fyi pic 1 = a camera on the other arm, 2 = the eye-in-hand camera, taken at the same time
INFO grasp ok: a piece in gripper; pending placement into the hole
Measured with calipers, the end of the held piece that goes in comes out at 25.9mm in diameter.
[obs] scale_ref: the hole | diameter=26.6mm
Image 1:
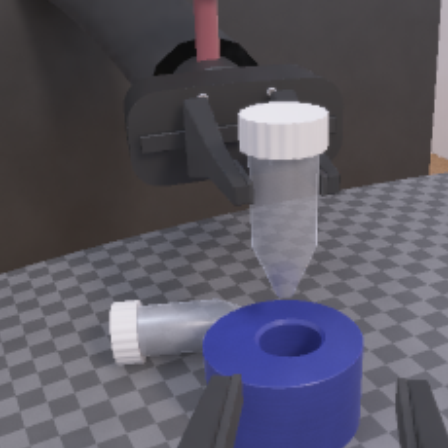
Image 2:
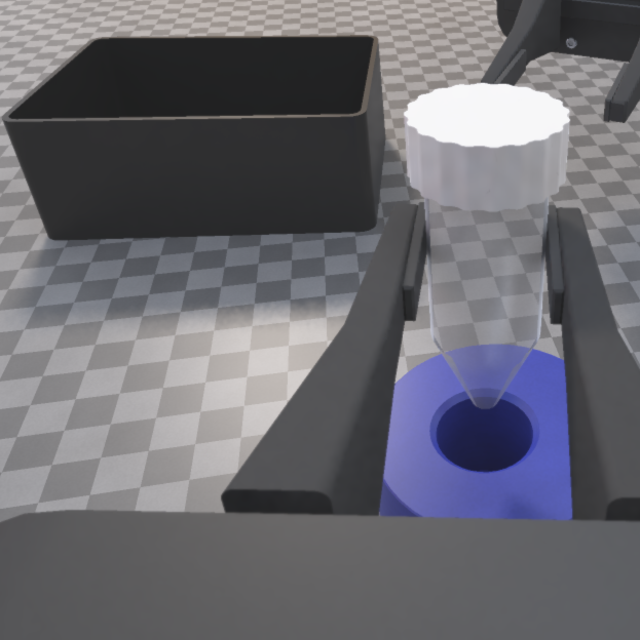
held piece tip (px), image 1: (285, 294)
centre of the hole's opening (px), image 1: (290, 336)
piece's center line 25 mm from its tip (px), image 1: (284, 240)
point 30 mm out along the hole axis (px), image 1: (288, 273)
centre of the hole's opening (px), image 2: (484, 428)
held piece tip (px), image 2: (485, 399)
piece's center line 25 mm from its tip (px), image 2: (485, 321)
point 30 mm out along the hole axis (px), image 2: (485, 345)
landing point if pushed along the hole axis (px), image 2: (484, 445)
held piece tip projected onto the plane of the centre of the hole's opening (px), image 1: (286, 329)

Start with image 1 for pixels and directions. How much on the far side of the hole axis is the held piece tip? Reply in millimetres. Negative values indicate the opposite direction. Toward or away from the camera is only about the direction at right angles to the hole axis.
6

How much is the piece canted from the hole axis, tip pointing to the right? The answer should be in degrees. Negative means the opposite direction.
-1

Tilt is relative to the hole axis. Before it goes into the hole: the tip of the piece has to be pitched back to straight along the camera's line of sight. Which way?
Toward the lens

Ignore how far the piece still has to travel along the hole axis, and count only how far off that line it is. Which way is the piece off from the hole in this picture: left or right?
left

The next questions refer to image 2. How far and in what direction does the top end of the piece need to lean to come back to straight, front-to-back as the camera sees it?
2° toward the camera
